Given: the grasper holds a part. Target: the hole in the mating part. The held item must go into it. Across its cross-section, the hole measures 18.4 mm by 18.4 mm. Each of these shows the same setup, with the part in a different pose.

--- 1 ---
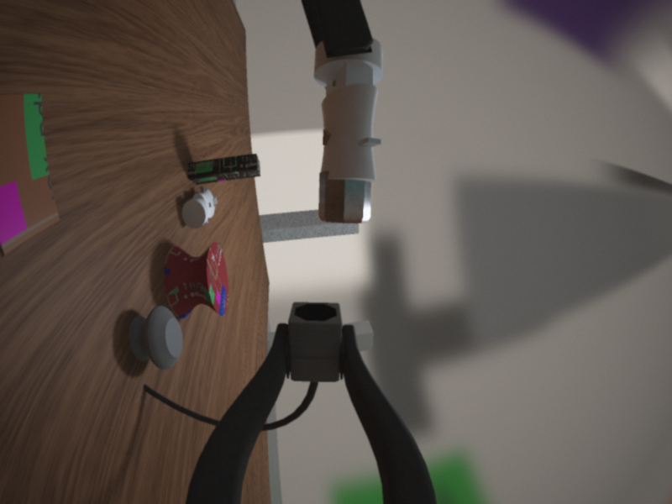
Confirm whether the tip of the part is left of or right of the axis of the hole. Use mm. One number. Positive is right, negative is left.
10.4
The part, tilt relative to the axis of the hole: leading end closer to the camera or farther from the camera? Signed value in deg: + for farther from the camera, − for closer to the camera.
-1
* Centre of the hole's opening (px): x=315, y=311

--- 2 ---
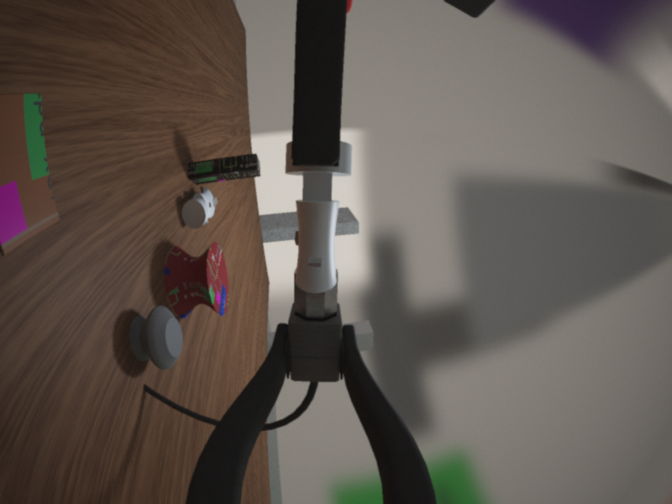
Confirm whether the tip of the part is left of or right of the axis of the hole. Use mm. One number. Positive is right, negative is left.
0.0
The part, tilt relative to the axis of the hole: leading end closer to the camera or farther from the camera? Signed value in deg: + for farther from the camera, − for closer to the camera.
0
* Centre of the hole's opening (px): x=315, y=311

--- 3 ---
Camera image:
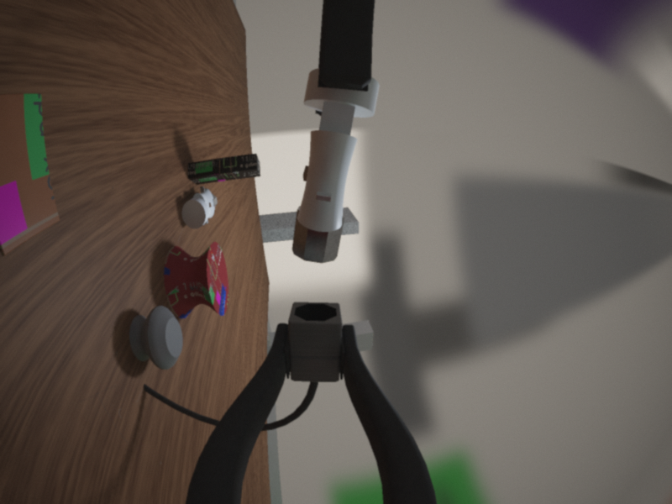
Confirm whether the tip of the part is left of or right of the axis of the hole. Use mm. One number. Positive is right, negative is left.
-0.9
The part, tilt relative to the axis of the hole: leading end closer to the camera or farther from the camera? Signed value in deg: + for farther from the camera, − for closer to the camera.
8
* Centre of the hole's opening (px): x=315, y=311

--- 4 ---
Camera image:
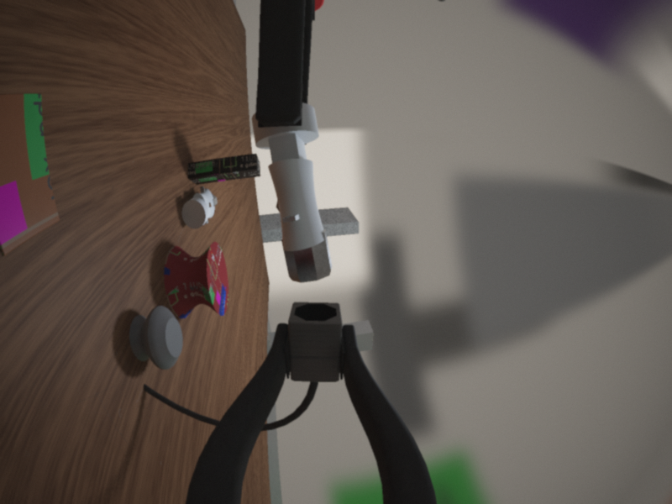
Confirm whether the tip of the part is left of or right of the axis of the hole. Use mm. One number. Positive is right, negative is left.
-1.9
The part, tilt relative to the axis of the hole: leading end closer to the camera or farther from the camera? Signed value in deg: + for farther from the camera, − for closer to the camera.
-1
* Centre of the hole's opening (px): x=315, y=311

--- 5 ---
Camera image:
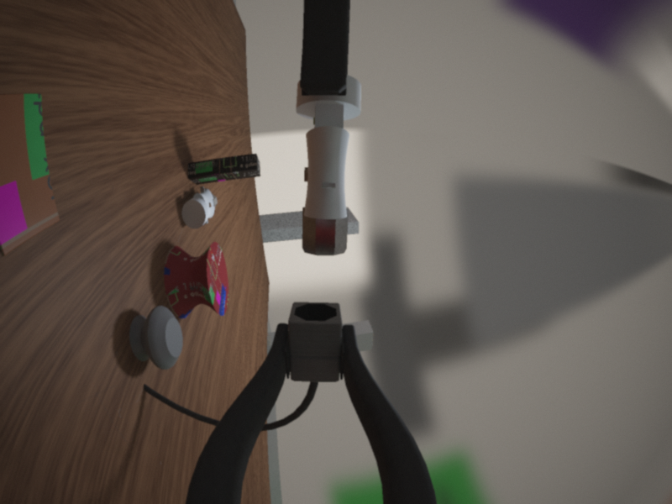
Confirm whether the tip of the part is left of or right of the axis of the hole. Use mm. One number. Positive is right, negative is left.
3.1
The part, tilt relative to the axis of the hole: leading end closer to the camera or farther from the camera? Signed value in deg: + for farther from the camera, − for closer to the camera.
0
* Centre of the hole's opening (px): x=315, y=311

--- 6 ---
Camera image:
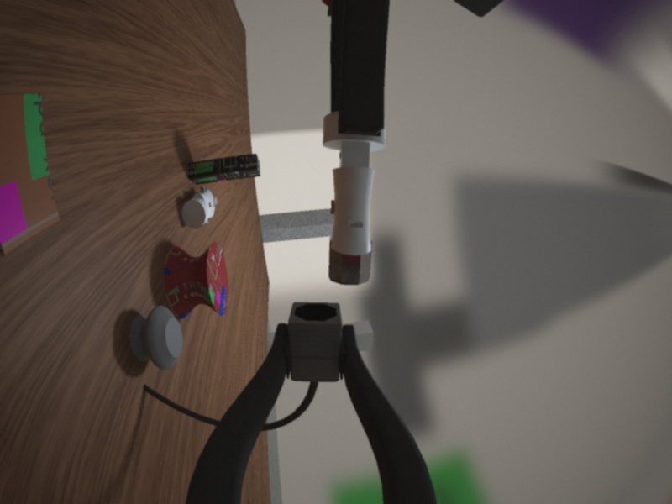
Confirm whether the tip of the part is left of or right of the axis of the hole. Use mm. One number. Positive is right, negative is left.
14.1
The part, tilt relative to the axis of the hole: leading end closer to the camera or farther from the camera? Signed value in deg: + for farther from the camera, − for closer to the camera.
0
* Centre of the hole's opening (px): x=315, y=311

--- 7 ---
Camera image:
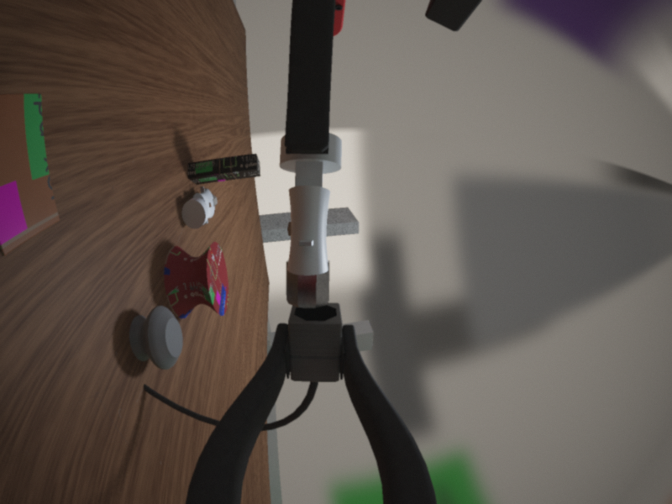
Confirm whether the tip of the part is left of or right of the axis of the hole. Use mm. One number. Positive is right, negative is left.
-3.4
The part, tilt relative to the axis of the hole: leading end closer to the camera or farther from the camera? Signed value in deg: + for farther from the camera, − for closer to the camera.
-7
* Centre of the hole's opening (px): x=315, y=311
